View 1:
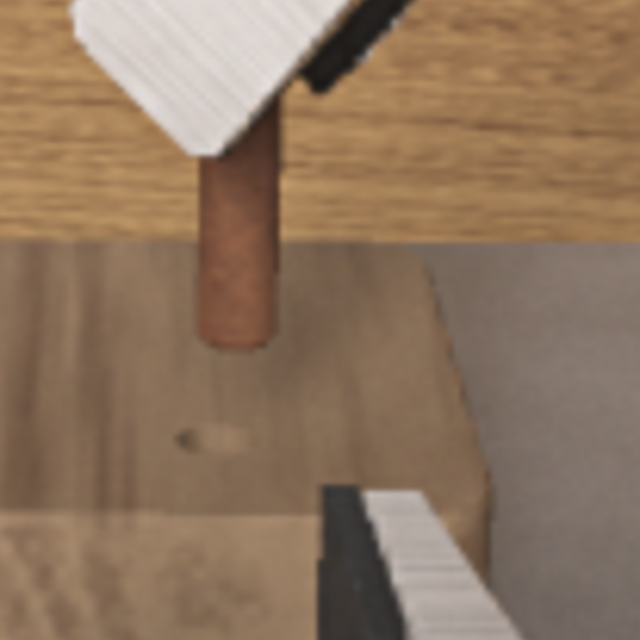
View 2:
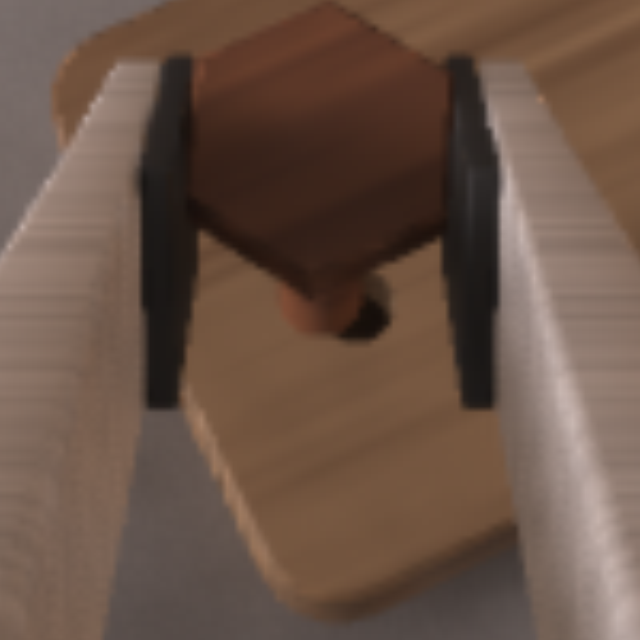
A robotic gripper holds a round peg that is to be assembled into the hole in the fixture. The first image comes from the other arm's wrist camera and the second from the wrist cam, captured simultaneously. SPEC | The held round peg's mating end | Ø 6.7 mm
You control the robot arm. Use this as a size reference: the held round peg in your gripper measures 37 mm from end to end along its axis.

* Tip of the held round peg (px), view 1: (236, 341)
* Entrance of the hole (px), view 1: (217, 440)
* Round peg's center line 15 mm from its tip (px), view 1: (240, 166)
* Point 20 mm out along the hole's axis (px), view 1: (221, 218)
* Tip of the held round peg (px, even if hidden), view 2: (320, 300)
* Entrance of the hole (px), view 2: (355, 304)
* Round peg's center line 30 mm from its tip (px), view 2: (320, 172)
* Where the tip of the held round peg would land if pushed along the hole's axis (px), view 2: (320, 336)
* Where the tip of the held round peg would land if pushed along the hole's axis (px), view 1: (233, 458)
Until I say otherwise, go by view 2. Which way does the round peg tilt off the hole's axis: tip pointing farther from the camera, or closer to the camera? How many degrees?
0°
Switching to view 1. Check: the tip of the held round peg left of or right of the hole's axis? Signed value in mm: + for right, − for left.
1.4
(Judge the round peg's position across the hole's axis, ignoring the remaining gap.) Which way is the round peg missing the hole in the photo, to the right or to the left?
It's missing it to the right.
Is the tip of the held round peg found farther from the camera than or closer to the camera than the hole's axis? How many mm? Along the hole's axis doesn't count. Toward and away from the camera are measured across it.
Closer, 4.0 mm
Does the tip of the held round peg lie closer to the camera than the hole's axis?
Yes
